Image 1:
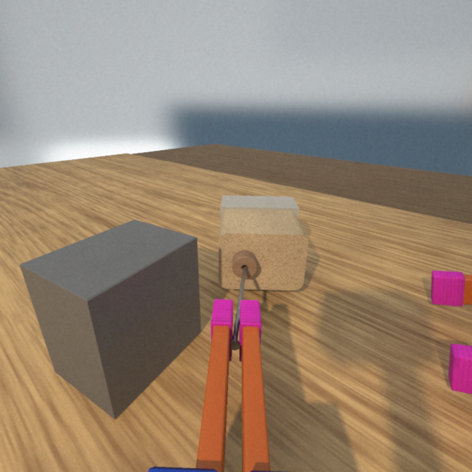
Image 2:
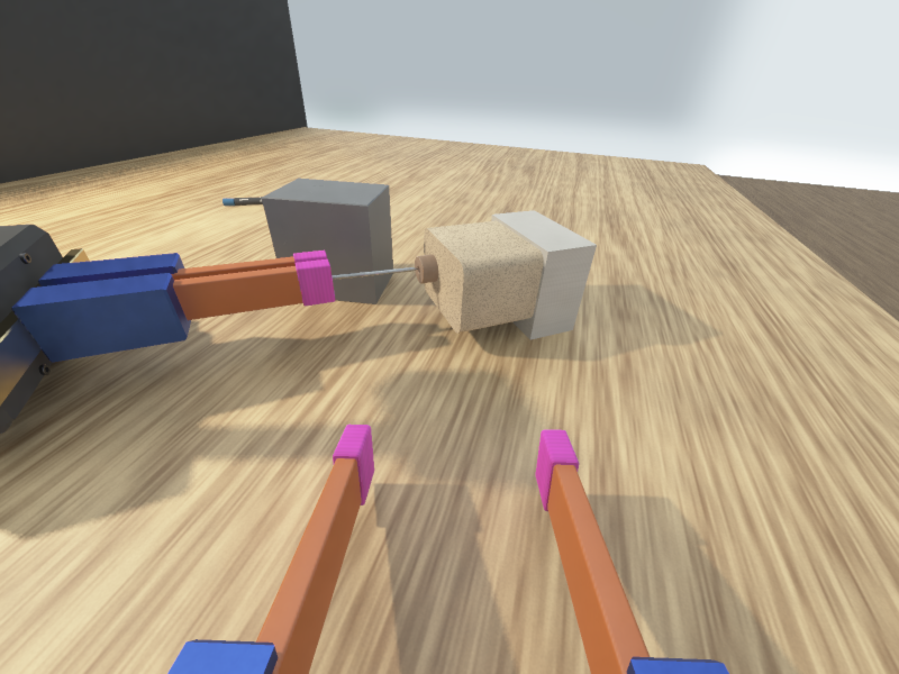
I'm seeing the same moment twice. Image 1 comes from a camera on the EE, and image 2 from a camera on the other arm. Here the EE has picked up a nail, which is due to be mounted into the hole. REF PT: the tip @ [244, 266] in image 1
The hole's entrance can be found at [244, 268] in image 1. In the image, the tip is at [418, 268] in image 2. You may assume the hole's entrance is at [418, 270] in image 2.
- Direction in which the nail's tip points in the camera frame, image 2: [0.95, -0.15, 0.27]
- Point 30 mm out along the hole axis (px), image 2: [369, 277]
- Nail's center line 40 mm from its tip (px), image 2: [351, 275]
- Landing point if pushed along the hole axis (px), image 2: [418, 268]
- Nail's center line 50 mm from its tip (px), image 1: [237, 317]
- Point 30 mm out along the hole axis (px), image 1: [245, 295]

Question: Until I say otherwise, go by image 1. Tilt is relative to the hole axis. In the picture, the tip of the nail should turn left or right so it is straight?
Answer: left
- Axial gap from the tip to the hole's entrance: 0.2 mm
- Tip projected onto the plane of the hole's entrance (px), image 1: [244, 266]

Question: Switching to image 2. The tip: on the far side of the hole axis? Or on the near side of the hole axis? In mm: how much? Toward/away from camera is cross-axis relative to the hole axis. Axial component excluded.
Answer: Near side, 0.5 mm
